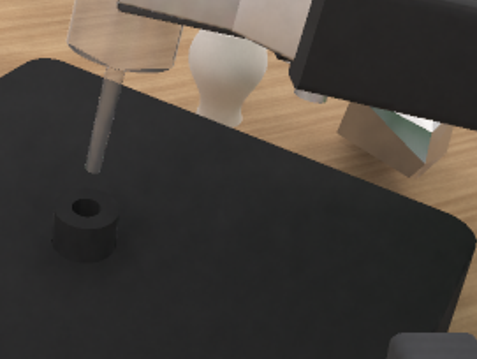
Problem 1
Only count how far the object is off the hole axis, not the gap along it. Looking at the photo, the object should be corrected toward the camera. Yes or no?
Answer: Yes
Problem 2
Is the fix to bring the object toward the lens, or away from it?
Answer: Toward the lens, 2.5 mm.
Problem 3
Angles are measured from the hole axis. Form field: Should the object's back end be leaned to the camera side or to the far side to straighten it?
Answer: The back end should be leaned 8.3° to the camera side.
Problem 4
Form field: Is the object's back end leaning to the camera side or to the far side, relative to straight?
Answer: The back end leans 8.3° to the far side.
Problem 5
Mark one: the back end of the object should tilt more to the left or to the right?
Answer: left
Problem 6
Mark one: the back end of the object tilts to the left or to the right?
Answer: right
